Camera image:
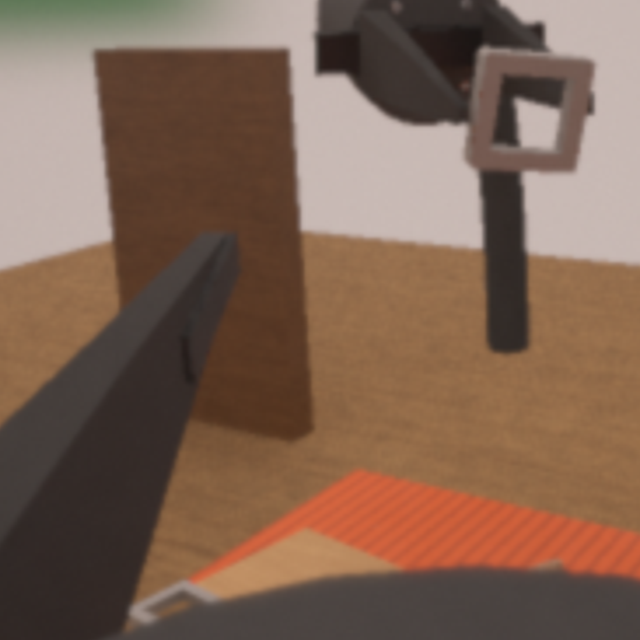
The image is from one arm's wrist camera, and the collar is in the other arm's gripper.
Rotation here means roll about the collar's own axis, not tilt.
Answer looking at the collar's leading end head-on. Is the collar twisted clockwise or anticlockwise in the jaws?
Clockwise
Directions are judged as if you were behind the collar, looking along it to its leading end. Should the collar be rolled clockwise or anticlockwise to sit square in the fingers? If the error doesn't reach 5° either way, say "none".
Clockwise
